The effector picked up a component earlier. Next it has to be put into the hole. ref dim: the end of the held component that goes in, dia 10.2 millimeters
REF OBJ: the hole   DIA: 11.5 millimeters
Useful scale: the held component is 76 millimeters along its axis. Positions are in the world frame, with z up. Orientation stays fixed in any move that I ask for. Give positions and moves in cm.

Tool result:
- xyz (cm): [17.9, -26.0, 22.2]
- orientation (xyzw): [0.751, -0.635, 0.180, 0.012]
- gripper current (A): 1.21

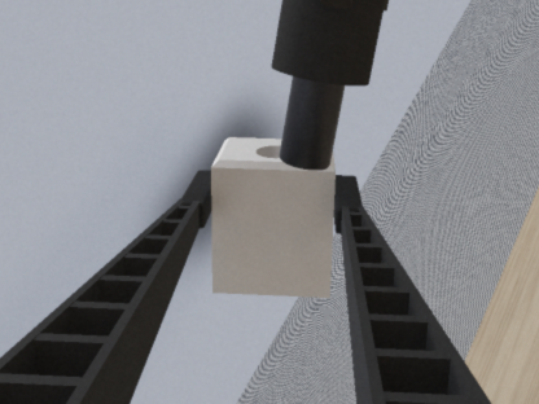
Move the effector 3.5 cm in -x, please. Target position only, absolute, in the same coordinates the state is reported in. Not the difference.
[14.4, -26.0, 22.2]
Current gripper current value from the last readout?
1.21 A
